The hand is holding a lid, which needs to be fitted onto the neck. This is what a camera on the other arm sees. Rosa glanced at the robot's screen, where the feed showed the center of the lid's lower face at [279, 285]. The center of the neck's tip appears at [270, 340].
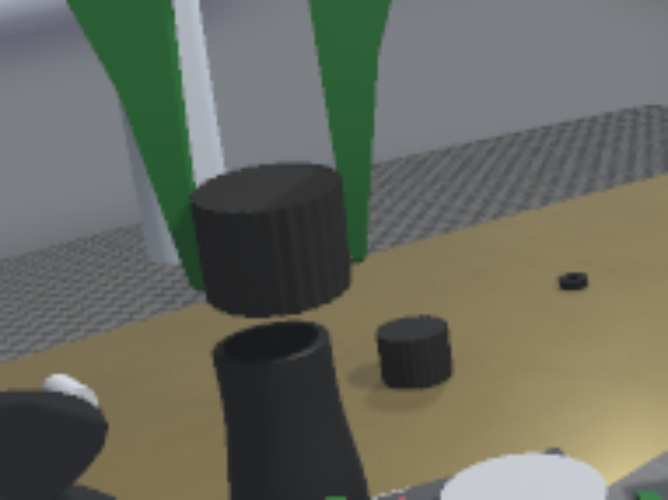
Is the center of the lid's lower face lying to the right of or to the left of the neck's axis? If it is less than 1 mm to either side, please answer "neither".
right

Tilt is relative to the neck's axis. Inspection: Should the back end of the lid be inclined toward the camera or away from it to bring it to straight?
The back end should be inclined 7° away from the camera.

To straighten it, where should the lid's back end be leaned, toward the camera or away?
It should be leaned away from the camera.
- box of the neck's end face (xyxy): [213, 320, 326, 362]
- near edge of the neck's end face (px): [273, 360]
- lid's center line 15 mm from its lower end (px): [269, 216]
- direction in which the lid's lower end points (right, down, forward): [0.09, 0.88, 0.47]
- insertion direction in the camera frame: [0.13, 0.92, 0.36]
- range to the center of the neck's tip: 21.0 cm
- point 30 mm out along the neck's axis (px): [245, 200]
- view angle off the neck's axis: 71 degrees
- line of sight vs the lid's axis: 67 degrees
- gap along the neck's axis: 11.5 mm
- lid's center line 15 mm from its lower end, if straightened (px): [266, 214]
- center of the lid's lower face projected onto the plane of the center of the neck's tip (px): [288, 338]
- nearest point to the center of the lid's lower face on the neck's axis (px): [260, 288]
